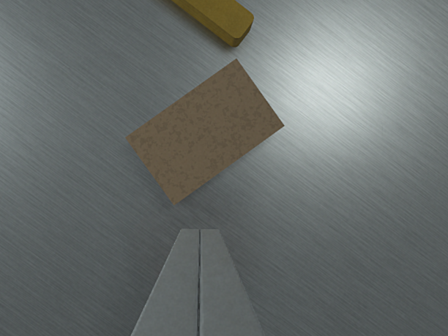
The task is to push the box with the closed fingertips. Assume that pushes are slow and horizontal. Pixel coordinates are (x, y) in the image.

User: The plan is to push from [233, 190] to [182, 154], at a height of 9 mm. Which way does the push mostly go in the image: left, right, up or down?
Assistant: left

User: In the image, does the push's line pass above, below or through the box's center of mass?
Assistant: Below it

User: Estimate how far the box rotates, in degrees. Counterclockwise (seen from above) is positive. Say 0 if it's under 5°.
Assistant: -31
